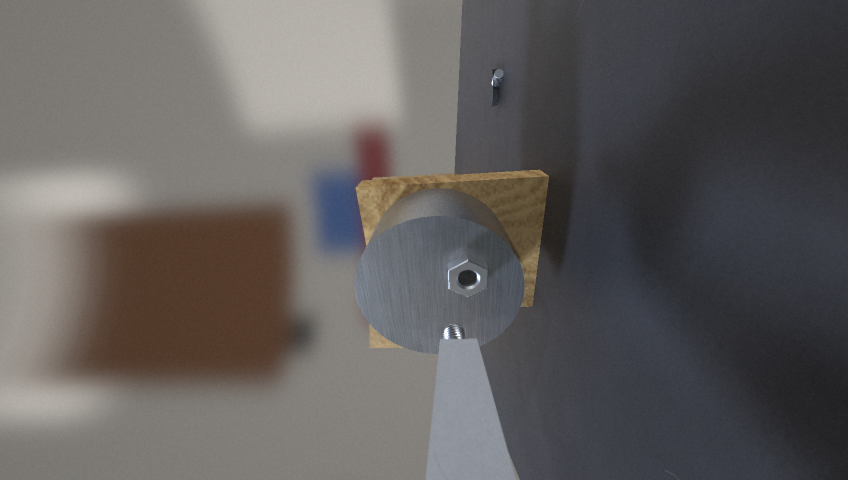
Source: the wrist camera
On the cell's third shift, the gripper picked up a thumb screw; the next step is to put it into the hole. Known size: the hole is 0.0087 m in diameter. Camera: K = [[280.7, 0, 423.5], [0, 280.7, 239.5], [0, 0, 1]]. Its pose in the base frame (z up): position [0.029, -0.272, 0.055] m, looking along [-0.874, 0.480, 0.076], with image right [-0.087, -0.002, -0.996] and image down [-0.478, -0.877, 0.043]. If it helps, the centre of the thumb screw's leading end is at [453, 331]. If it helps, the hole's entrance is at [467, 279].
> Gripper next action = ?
Swing the thumb screw's rear end 4.8° farther from the camera, pivoting on its tip. Shift the thumb screw 7.9 mm right and 7.1 mm closer to the camera. Then slide it straight in.
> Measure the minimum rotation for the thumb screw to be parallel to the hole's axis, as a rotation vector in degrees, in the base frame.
[0, 0, -5]
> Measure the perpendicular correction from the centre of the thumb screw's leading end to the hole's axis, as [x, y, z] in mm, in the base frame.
[6.3, 4.3, -7.4]
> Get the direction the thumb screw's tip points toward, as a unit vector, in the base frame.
[-0.63, 0.77, 0.00]
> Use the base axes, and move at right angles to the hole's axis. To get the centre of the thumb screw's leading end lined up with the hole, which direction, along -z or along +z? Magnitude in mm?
-z, 7.4 mm
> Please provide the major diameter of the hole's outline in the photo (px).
20 px
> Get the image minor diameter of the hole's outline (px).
16 px
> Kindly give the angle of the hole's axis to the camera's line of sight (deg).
35.3°
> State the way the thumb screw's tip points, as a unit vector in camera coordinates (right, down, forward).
[0.05, -0.38, 0.93]
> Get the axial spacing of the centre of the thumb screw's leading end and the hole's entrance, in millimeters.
22.8 mm
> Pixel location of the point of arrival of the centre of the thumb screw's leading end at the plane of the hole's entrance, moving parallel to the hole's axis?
[451, 294]
